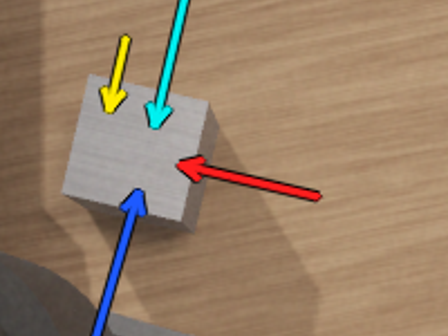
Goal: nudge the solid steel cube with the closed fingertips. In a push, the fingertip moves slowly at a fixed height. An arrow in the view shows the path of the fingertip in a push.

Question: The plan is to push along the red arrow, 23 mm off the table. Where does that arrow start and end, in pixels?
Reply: From [316, 196] to [181, 165]

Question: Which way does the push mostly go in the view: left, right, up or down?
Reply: left

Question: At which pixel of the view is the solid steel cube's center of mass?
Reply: [144, 158]

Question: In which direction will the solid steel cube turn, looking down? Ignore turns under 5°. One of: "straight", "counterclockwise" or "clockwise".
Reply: straight
